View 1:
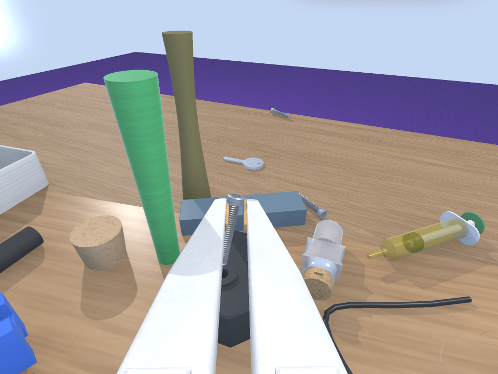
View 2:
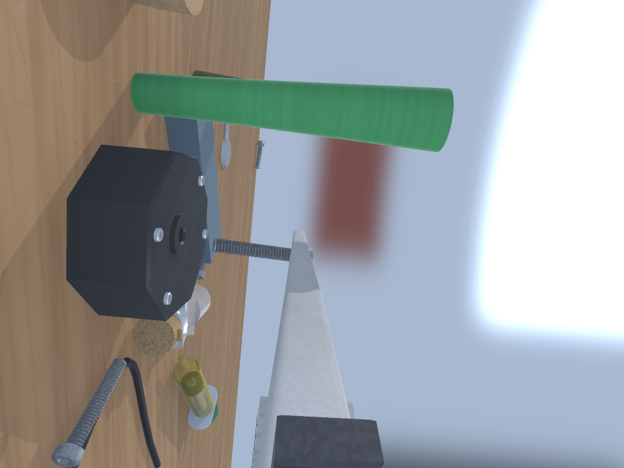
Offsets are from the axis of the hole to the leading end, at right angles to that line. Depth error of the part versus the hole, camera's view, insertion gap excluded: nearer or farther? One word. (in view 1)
nearer

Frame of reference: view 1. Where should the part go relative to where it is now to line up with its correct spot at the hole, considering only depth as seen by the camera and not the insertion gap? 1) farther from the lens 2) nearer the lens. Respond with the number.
1

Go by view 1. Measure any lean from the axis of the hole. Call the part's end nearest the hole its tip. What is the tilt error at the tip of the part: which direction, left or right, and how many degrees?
Left, 14.8°

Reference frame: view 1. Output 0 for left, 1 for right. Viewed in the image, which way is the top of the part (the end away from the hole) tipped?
1

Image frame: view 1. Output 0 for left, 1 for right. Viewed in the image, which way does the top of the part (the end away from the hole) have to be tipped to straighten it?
0

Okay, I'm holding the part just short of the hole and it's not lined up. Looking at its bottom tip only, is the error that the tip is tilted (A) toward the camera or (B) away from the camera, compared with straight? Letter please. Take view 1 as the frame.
A

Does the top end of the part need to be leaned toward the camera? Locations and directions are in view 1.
Yes

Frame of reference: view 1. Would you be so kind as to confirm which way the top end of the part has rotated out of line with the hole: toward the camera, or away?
Away
